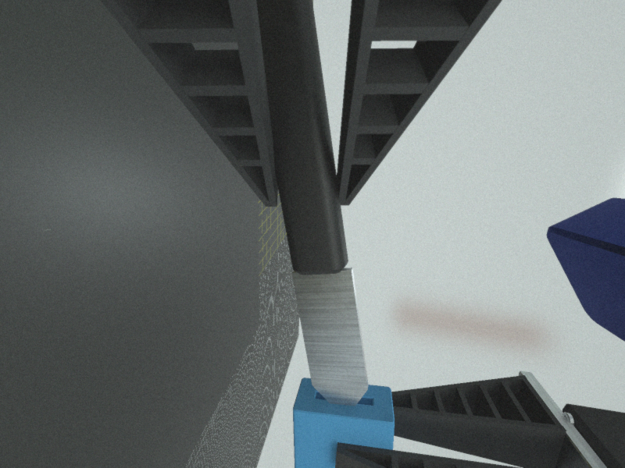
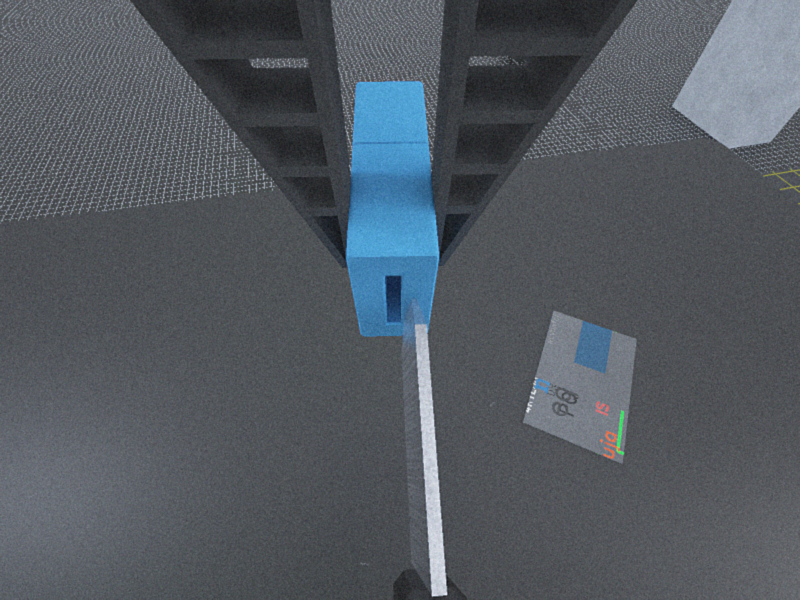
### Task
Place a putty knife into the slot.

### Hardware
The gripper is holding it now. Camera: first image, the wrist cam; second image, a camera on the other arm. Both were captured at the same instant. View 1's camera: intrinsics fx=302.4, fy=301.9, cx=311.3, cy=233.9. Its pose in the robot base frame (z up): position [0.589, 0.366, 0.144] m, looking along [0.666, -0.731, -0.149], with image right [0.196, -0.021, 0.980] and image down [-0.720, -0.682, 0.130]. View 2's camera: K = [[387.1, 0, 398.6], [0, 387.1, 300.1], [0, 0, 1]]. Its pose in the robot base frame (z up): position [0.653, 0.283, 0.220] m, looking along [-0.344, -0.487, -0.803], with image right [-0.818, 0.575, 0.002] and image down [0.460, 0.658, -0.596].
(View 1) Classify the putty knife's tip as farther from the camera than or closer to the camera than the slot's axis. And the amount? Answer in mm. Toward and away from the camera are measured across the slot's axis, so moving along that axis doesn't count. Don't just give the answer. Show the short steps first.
View 1: tip at [342, 403], slot at [343, 397]
View 2: tip at [410, 306], slot at [393, 302]
Let g be the gap along the axis, d the offset away from view 1's camera, and s the offset to the right in view 1
s ≈ -0.4 mm
In view 1 it looks -1.9 mm out along the axis: 0.75 g + 0.66 d = -1.9
In view 2 it looks 3.9 mm across the axis (right is positive): -1.0 d - 0.06 s = 3.9
Solving: g = 0.9 mm, d = -3.9 mm
So: closer, 3.9 mm
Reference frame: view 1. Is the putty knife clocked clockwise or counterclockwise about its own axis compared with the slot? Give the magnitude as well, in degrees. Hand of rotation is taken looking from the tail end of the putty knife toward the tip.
clockwise, 7 degrees
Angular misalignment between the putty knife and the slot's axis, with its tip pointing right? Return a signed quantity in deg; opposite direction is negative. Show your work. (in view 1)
Tip at [342, 403]
50 mm back along its center line: [322, 277]
If it were straight, that would be at [344, 276]
The difference has a component of 21.5 px left
At about 3.0 px/mm, that's 21.5 / 3.0 = 7.2 mm
Its tail end leans asin(7.2 / 50) = 8° that way, so its tip points right
So: 8
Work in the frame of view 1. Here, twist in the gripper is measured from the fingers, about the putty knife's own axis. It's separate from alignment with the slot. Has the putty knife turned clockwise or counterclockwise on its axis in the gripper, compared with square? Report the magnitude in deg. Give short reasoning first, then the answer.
Across its tip, its midline runs from [330, 402] to [355, 404]
Square in the fingers, that would run from [329, 405] to [355, 401]
So it's rolled about 18° clockwise
So: clockwise, 18 degrees
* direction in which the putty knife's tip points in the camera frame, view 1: [0.16, 0.96, 0.22]
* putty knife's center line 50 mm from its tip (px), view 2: [425, 560]
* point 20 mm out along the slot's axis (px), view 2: [395, 386]
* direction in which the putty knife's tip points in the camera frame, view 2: [-0.04, -0.92, 0.38]
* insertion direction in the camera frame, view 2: [-0.02, -0.86, 0.51]
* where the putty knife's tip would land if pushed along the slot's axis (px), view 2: [410, 302]
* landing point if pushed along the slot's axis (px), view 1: [342, 405]
